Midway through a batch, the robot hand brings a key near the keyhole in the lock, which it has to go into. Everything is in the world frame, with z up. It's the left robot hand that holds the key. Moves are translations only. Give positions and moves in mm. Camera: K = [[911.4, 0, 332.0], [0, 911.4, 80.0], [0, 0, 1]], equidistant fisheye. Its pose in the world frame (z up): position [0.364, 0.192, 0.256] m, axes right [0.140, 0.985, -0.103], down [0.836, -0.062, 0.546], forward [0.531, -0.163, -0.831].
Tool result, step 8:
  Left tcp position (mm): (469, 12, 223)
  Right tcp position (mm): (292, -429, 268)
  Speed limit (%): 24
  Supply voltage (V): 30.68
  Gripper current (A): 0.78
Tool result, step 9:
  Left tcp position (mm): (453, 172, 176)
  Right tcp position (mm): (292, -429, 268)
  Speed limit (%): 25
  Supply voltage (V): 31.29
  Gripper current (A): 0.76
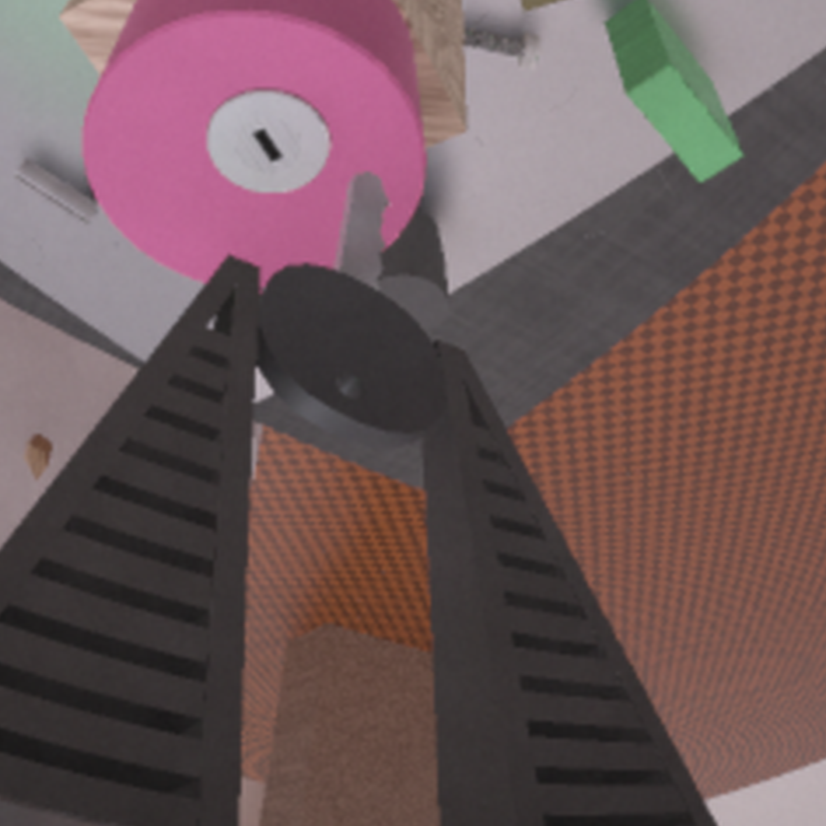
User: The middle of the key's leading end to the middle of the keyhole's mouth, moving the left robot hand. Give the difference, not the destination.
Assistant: (7, -23, -20)

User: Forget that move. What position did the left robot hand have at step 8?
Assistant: (469, 12, 223)

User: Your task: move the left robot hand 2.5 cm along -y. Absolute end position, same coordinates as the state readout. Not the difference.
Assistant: (453, 147, 176)
